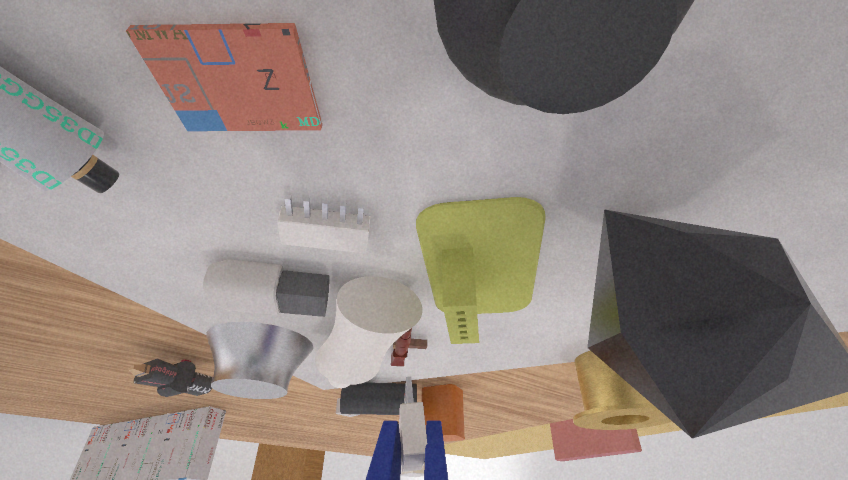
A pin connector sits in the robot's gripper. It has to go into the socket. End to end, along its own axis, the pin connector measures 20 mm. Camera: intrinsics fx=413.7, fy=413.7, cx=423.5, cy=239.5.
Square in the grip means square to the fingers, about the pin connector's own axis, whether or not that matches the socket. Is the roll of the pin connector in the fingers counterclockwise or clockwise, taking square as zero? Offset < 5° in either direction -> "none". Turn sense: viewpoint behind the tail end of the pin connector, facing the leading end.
Clockwise
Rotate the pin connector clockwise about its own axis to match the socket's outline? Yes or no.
No
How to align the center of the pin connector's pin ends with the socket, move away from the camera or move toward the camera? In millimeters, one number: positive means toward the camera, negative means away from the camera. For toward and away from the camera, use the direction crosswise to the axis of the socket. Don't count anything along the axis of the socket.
-1.2
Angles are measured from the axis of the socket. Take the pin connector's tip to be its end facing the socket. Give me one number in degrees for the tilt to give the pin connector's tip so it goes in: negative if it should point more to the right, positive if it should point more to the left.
-7°
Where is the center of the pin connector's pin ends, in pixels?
(407, 388)
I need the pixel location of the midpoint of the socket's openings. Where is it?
(462, 326)
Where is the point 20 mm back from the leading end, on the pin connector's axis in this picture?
(413, 463)
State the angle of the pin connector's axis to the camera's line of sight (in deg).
73°
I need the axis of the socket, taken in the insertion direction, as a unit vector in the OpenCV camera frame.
[0.01, -0.82, 0.58]
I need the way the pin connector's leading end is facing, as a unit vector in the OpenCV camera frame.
[-0.11, -0.80, 0.59]
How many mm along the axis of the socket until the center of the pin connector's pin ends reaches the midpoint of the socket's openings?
20.5 mm
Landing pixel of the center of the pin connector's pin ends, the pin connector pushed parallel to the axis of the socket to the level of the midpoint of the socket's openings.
(409, 325)
